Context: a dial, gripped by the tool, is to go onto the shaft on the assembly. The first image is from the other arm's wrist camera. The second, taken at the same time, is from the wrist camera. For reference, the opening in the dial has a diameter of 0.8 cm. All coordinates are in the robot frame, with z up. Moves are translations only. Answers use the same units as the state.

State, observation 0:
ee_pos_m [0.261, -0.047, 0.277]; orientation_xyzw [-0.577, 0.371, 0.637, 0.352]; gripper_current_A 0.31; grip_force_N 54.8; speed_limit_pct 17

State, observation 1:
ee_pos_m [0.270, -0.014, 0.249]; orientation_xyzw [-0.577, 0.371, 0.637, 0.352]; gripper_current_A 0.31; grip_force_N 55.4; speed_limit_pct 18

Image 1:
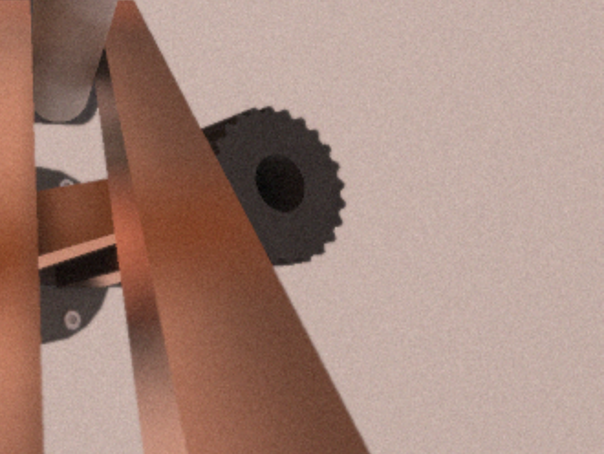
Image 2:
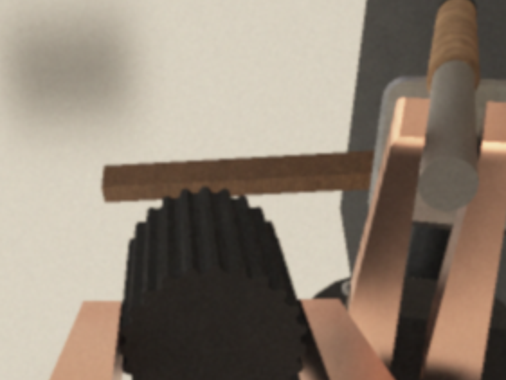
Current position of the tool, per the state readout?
[0.270, -0.014, 0.249]

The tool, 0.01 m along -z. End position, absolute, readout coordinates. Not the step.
[0.270, -0.014, 0.239]
